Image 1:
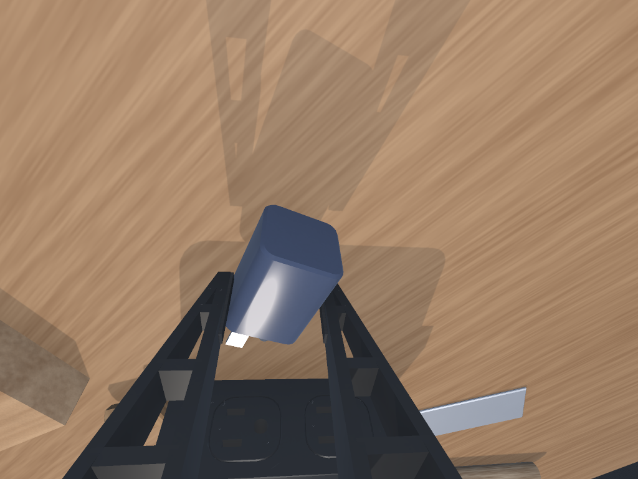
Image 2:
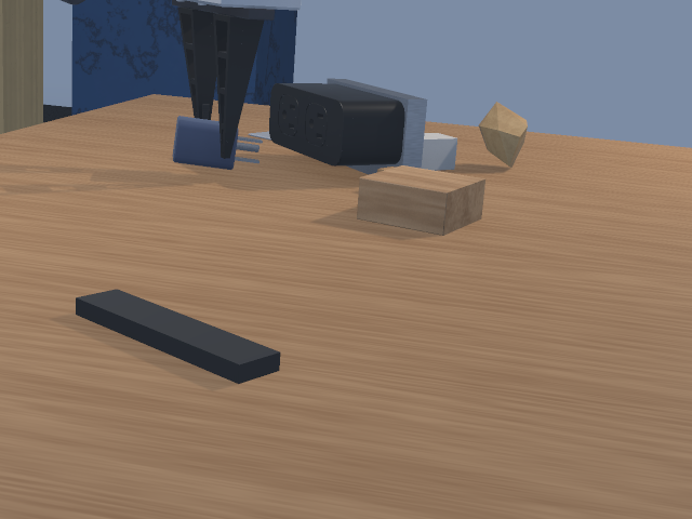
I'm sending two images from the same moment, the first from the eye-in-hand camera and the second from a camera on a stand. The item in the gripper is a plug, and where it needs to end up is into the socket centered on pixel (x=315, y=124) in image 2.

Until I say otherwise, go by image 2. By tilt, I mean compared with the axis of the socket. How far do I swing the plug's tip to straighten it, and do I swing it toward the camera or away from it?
19°, away from the camera
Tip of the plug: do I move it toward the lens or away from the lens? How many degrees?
Away from the lens, 19°
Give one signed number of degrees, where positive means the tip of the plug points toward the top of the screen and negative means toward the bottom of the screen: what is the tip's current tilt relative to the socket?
-9
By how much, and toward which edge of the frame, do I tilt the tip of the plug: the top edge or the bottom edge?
9° toward the top edge
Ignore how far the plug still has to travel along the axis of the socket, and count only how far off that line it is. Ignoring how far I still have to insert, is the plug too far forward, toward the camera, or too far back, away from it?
It's too far back.
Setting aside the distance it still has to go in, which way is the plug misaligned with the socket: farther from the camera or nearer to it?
Farther
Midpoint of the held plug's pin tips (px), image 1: (248, 333)
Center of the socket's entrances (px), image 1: (246, 426)
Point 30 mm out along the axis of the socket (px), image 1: (244, 382)
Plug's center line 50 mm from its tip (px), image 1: (300, 242)
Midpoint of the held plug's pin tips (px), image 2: (259, 150)
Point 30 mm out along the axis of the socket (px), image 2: (273, 125)
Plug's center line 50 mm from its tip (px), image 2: (179, 139)
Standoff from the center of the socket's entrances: 38.4 mm
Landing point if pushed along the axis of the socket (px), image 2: (314, 149)
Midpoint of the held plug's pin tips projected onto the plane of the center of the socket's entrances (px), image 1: (250, 391)
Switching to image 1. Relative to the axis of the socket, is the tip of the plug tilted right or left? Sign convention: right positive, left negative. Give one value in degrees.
-19
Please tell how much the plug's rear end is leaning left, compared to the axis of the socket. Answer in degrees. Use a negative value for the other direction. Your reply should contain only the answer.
-19
